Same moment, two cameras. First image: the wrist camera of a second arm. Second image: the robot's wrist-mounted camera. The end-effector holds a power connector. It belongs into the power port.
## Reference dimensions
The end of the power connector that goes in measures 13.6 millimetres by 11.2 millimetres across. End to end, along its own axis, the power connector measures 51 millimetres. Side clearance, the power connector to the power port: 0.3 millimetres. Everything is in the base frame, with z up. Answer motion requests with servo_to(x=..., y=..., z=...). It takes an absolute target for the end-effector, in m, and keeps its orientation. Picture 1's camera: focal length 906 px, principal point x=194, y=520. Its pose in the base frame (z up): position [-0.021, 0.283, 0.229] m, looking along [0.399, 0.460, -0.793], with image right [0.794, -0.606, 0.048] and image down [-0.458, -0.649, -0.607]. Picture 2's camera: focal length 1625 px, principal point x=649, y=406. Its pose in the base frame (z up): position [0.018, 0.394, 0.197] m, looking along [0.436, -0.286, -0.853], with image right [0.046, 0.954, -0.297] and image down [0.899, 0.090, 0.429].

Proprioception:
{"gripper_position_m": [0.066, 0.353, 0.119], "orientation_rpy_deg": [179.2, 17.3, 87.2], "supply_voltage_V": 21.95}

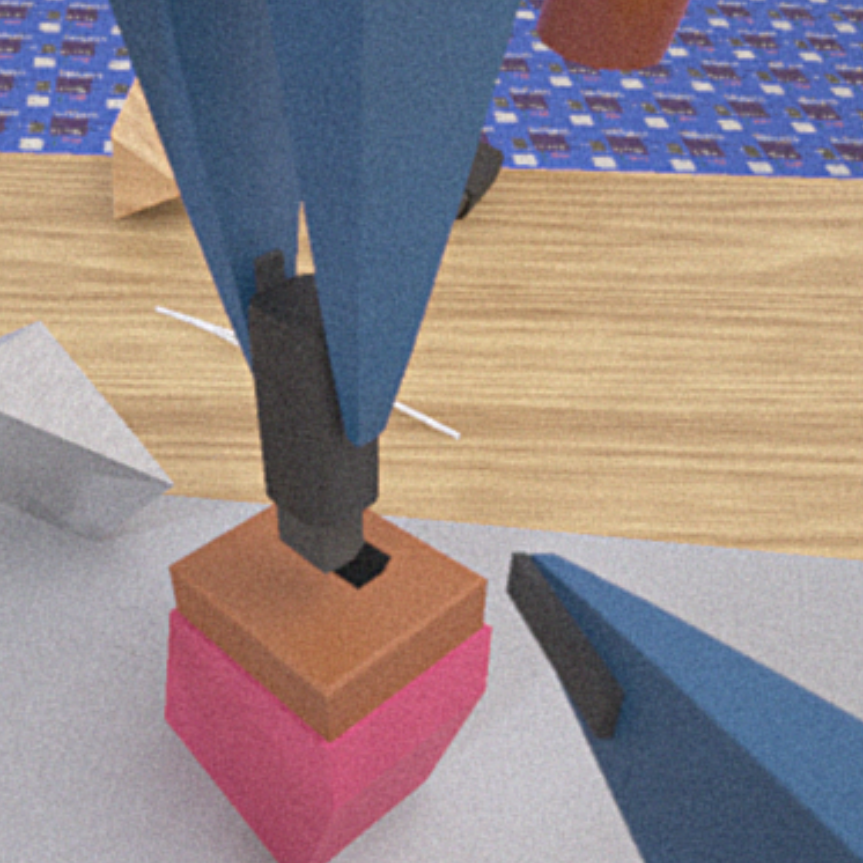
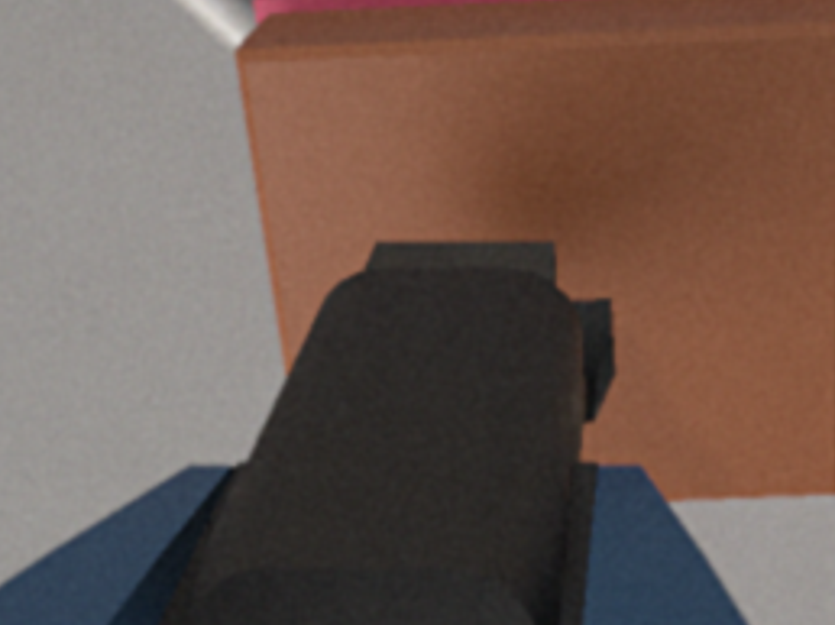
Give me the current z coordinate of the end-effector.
0.119

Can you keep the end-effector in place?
servo_to(x=0.066, y=0.353, z=0.119)
